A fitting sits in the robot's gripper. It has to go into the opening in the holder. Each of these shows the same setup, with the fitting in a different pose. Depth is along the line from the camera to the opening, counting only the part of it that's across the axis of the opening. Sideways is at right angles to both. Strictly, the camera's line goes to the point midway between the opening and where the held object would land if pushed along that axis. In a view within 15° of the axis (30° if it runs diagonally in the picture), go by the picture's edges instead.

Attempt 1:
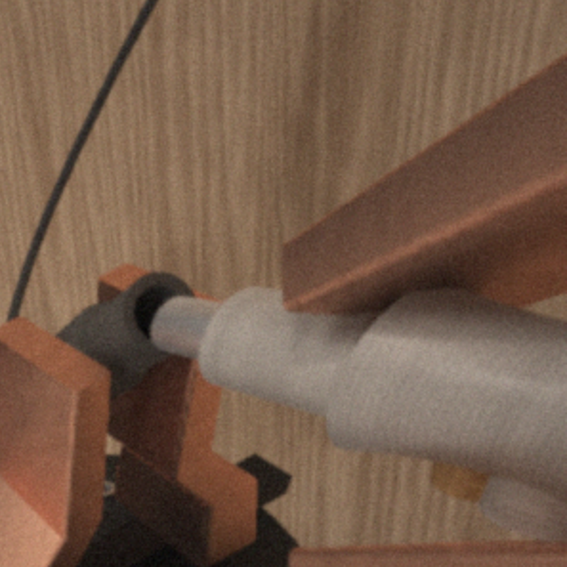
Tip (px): (170, 323)

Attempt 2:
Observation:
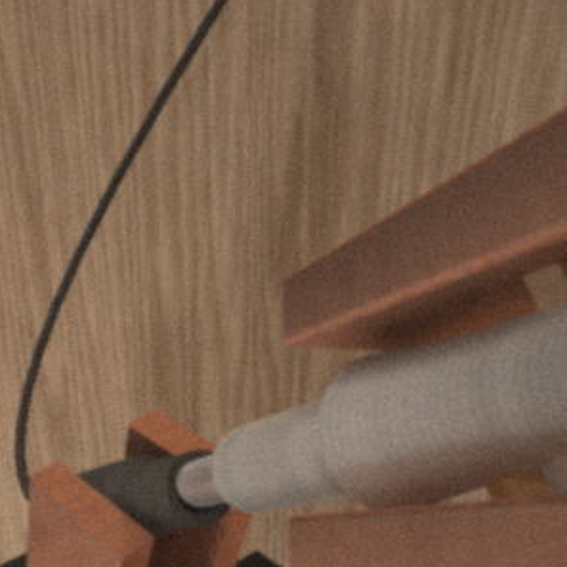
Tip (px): (197, 484)

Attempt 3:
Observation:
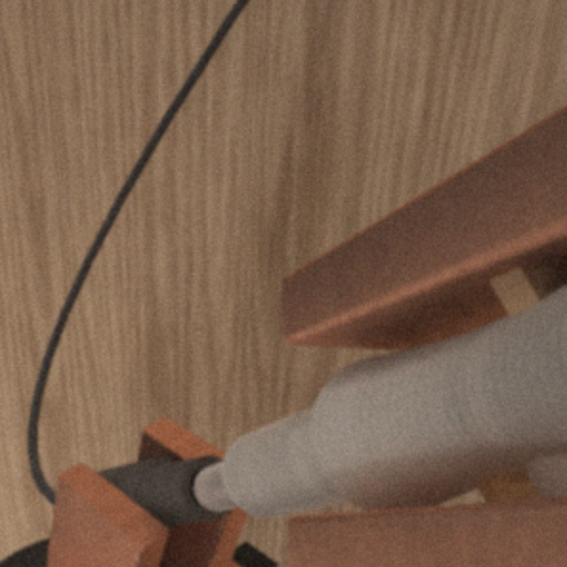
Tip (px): (216, 488)
